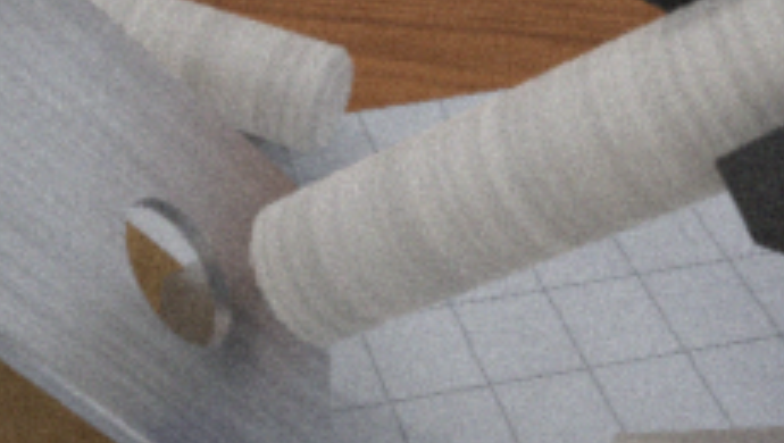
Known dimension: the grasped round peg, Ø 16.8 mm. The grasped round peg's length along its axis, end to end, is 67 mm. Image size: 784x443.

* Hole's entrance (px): x=179, y=270
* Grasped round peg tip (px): x=291, y=278
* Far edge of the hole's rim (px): x=214, y=253
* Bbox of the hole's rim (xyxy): [125, 197, 230, 346]
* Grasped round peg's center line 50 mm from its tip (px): x=706, y=98
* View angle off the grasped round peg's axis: 56°
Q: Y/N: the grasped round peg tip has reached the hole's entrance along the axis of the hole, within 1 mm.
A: No
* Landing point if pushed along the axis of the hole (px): x=256, y=295
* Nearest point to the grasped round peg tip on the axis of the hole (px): x=215, y=251
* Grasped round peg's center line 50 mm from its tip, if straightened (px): x=706, y=69
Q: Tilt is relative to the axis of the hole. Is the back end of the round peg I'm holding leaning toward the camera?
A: Yes.
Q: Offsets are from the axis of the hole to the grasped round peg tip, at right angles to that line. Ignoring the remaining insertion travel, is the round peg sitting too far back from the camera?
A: Yes.
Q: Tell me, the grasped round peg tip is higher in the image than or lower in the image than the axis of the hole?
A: Lower
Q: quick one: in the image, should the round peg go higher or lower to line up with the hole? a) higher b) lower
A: a
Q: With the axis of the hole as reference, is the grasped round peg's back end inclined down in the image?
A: Yes
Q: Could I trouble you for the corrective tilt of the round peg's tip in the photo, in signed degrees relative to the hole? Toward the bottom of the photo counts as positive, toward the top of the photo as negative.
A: +3°
